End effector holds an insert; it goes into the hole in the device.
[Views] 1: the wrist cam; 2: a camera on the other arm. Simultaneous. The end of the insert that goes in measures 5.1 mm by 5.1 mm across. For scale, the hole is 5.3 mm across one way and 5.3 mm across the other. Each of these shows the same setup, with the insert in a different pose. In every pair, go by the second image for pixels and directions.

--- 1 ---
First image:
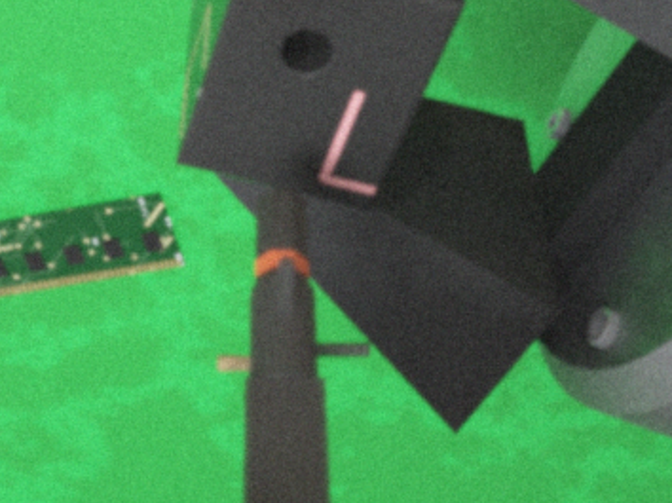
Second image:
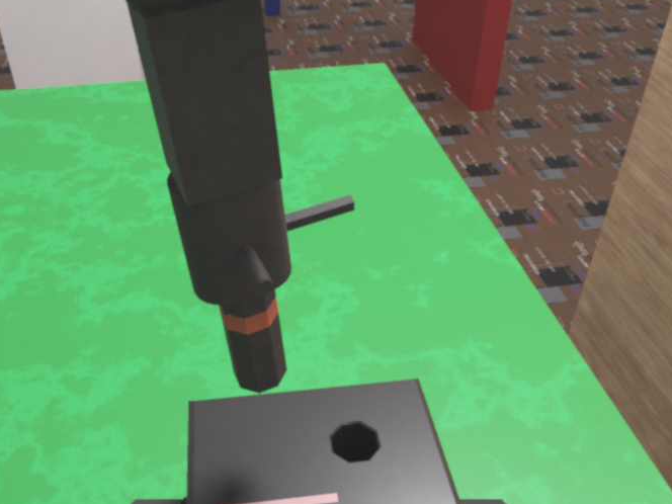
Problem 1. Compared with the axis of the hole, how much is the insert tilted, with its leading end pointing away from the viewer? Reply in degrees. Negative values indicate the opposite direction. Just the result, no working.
+3
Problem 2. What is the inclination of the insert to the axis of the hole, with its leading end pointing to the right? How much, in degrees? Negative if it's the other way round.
+4
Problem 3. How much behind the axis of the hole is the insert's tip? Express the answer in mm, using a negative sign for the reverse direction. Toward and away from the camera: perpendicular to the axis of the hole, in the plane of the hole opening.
-2
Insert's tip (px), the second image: (260, 373)
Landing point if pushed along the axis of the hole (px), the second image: (265, 453)
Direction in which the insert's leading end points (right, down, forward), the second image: [0.07, 0.78, 0.63]

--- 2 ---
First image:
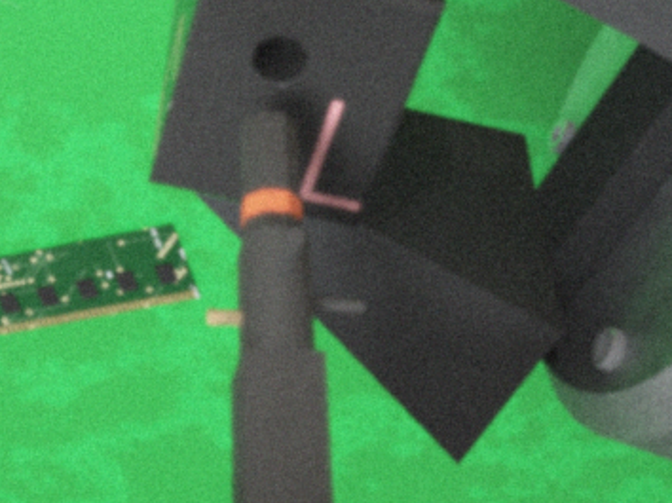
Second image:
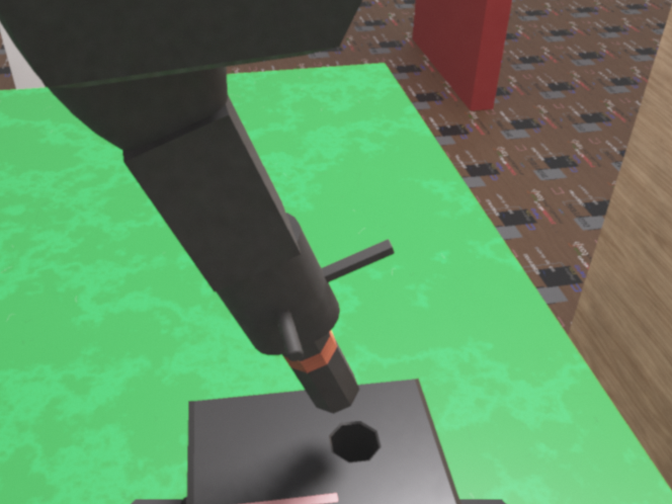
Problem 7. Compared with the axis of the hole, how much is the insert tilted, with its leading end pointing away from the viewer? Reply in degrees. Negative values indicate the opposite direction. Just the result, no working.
+12
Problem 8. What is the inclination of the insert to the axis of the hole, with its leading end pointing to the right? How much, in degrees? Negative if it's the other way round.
+18
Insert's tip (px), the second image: (336, 391)
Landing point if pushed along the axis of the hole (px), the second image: (334, 440)
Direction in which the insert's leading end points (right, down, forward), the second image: [0.31, 0.65, 0.70]

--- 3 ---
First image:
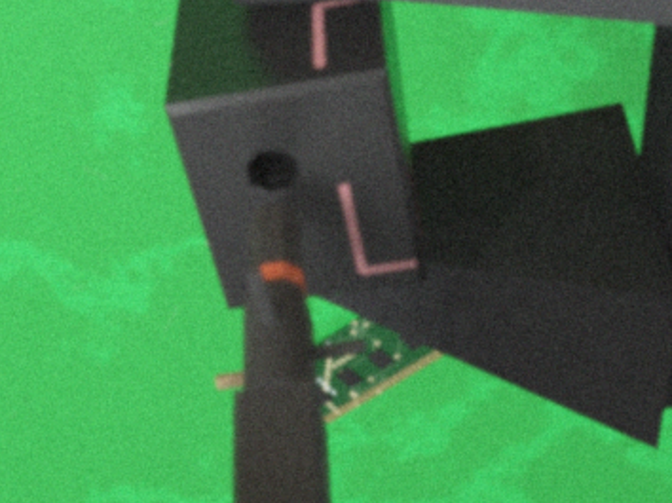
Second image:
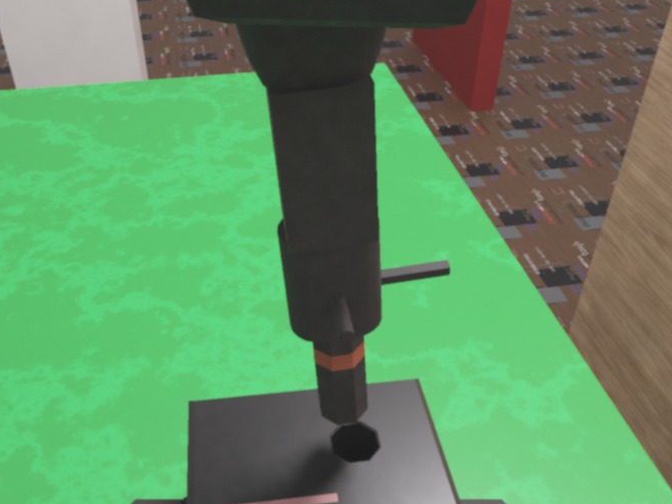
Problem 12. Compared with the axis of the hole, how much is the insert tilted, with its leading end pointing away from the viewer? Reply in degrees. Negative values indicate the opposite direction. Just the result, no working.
+1
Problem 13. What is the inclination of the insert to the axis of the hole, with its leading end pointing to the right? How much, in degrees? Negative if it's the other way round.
+5
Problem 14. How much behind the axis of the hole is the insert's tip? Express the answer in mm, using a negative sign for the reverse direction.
0
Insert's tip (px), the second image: (343, 406)
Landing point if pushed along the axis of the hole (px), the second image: (341, 443)
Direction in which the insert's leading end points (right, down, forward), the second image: [0.08, 0.79, 0.61]

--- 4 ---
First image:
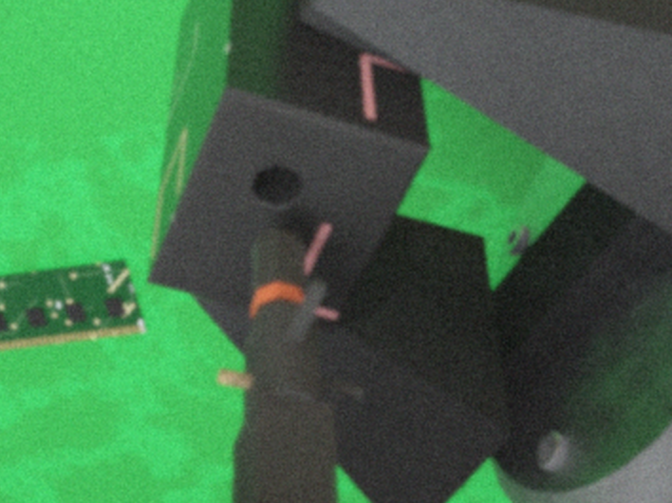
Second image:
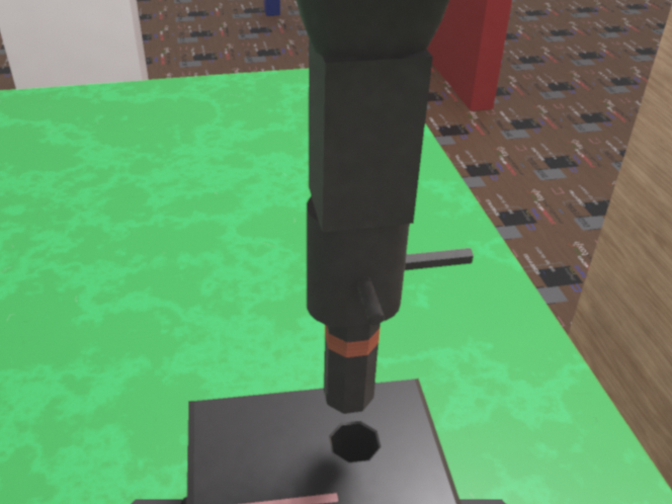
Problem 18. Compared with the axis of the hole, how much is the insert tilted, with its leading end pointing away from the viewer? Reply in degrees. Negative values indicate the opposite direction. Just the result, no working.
+1
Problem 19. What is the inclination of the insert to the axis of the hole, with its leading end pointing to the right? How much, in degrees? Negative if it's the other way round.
0
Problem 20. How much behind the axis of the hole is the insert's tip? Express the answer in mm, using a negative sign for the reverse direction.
-1
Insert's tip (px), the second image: (348, 395)
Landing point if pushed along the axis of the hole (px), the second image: (346, 446)
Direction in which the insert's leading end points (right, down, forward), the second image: [-0.01, 0.80, 0.61]

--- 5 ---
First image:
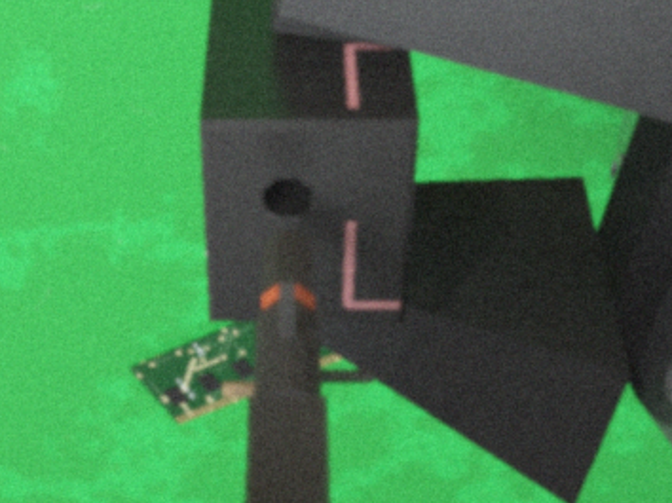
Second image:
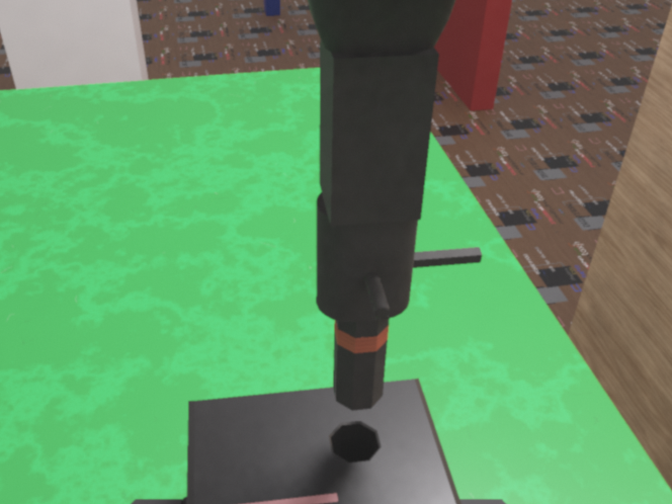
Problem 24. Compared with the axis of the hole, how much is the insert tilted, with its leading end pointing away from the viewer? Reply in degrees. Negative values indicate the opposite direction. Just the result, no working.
0
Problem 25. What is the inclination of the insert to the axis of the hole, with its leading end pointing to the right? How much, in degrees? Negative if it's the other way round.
0
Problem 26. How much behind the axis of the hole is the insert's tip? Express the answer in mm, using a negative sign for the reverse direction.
0
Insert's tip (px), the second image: (357, 392)
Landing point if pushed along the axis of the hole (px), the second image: (354, 441)
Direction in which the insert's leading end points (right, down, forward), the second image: [0.00, 0.81, 0.59]
